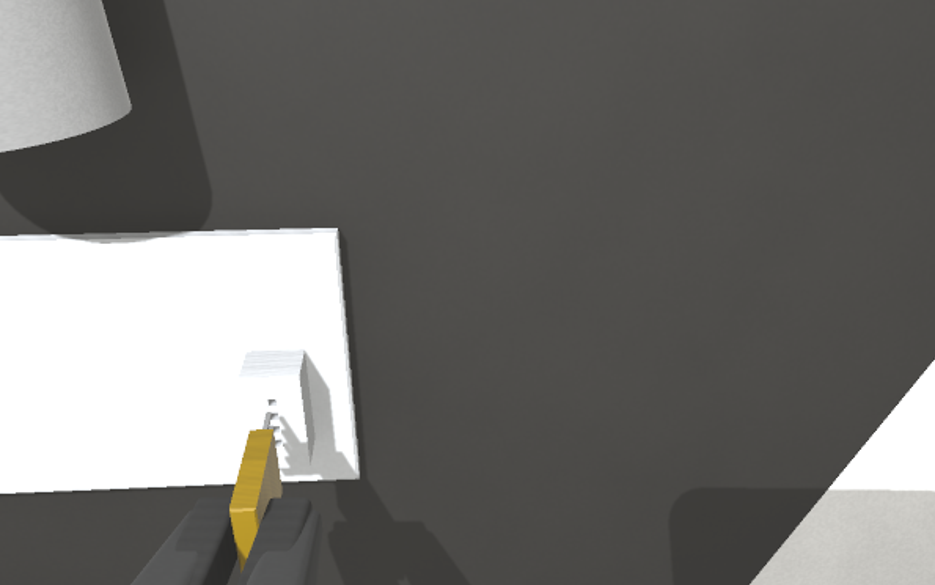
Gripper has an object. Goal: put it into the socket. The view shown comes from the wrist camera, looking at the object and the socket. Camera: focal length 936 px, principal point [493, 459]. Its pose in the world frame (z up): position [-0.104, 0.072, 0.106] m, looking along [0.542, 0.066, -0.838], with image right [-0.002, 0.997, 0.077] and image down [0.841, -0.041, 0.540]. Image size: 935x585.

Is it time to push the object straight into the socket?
Yes. It's lined up and straight, so guide it straight in.

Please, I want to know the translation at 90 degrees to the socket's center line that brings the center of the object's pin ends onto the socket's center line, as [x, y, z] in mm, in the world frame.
[0.0, 0.1, 0.0]

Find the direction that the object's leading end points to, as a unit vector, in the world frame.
[0.00, -0.01, -1.00]

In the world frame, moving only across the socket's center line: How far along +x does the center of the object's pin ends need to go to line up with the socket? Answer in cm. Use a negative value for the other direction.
0.00

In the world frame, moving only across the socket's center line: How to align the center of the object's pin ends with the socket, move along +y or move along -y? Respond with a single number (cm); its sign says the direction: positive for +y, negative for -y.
0.01

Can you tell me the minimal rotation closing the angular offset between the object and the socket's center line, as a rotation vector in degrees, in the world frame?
[0, 0, 0]

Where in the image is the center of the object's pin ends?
[272, 434]

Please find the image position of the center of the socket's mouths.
[275, 423]

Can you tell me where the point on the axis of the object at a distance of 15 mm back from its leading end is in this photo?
[260, 487]

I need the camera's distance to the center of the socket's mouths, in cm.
15.7 cm

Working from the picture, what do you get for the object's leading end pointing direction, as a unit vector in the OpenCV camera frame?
[-0.08, -0.54, 0.84]

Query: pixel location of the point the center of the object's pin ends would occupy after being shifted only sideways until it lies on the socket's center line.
[272, 434]

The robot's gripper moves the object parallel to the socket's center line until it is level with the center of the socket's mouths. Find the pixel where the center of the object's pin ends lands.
[274, 423]

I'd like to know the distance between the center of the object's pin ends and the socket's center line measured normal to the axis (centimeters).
0.01
